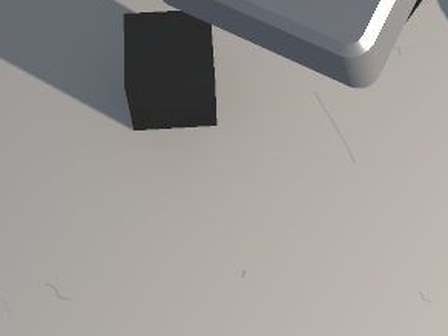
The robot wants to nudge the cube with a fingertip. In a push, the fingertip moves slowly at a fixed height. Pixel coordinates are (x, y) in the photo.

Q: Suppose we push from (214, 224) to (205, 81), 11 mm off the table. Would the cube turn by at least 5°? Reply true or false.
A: true

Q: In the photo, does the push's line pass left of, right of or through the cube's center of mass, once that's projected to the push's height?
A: Right of it

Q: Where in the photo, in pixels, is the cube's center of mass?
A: (171, 70)

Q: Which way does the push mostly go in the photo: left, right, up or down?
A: up
